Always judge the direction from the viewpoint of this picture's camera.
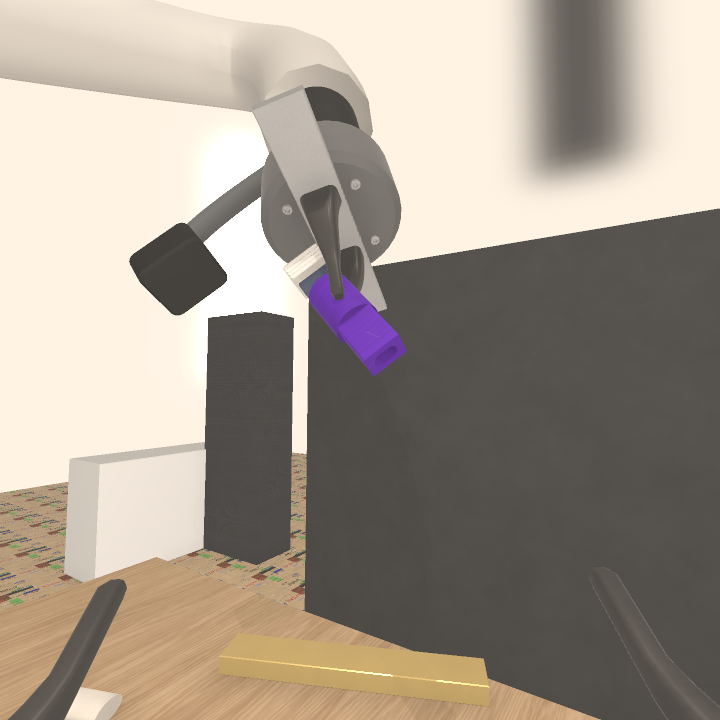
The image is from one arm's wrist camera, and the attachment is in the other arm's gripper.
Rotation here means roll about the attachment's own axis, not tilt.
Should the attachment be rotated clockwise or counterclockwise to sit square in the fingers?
Clockwise
